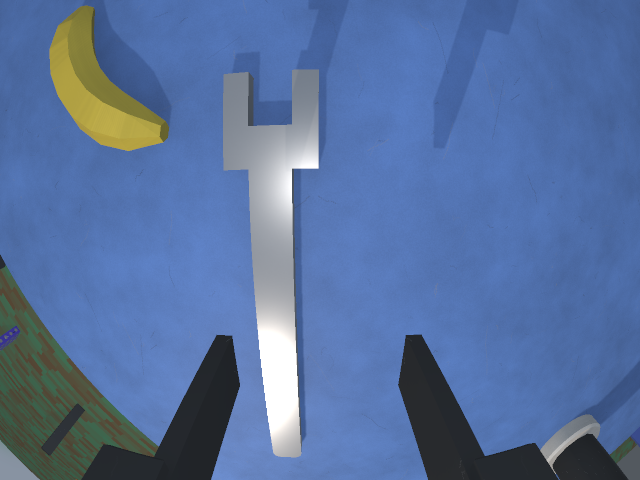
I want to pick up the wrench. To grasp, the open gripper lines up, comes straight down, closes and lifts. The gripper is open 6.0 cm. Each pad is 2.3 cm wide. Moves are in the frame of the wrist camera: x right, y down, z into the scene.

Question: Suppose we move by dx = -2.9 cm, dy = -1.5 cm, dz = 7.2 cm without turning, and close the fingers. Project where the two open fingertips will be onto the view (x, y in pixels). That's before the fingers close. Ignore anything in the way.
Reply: (219, 289) and (320, 291)

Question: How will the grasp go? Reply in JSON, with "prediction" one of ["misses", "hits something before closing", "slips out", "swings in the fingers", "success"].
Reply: {"prediction": "success"}

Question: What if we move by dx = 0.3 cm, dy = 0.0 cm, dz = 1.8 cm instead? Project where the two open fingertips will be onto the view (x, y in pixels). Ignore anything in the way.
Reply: (253, 347) and (397, 346)

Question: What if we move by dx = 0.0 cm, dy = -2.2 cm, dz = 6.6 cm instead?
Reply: (265, 280) and (373, 280)
